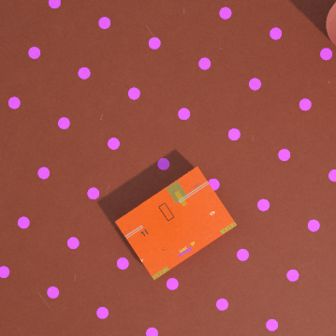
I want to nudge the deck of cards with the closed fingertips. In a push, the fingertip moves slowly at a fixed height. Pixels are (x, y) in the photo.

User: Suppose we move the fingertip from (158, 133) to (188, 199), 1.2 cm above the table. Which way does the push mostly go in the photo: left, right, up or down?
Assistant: down

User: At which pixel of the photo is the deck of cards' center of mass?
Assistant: (175, 222)

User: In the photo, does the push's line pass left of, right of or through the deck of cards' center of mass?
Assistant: Right of it

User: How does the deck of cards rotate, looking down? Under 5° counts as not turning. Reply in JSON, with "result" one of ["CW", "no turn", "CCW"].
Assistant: {"result": "CW"}
